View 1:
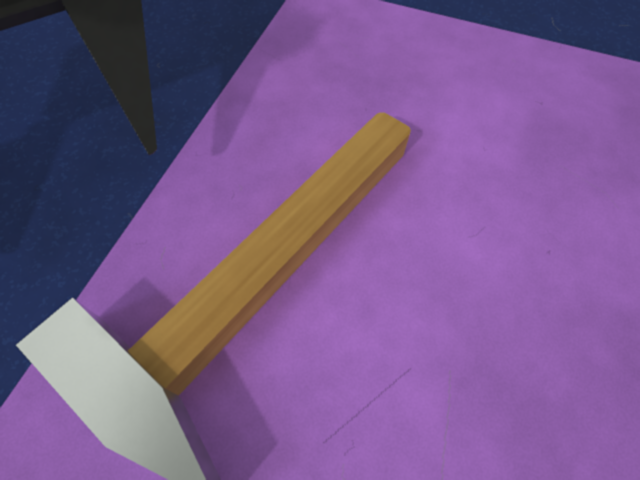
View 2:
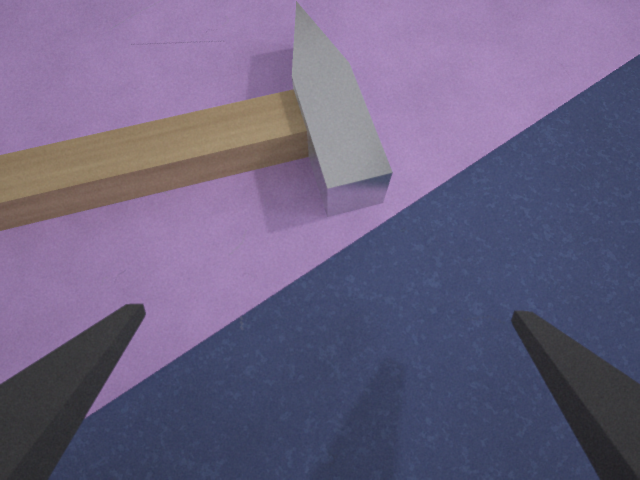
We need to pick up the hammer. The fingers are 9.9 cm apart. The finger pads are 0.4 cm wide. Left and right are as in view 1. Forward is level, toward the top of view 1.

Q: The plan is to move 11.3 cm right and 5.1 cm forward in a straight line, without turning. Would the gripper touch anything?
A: No
